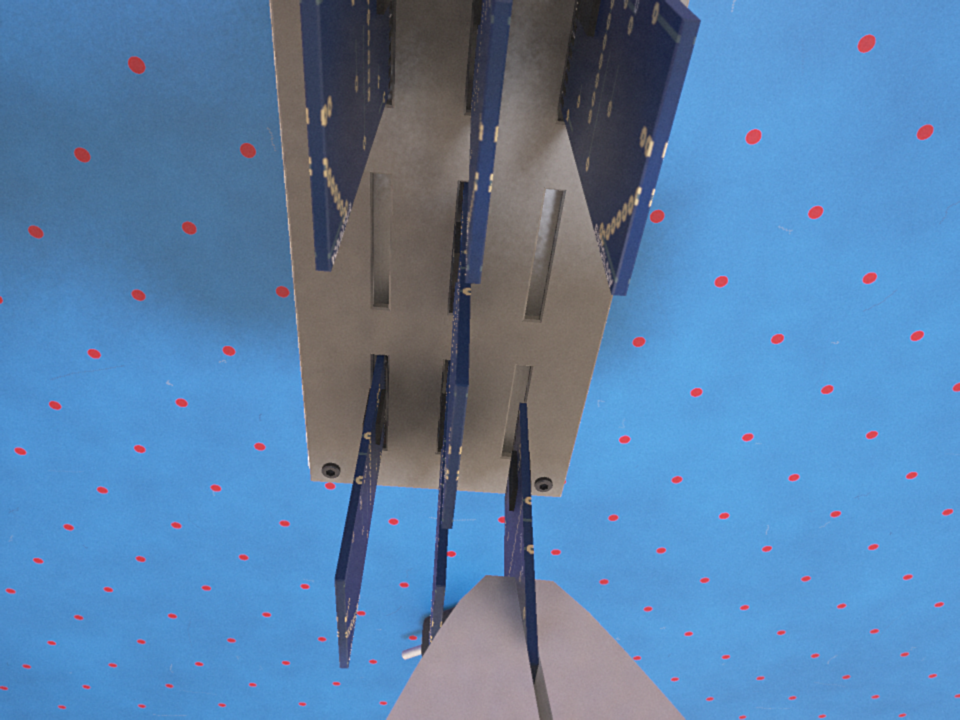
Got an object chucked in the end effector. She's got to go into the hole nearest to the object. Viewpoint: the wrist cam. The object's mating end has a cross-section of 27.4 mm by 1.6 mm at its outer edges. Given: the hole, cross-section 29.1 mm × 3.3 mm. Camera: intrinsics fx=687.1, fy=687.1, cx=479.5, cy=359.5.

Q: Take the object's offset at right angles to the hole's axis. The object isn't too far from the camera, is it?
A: Yes, it is.

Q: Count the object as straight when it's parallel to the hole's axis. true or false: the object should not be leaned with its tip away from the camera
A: true
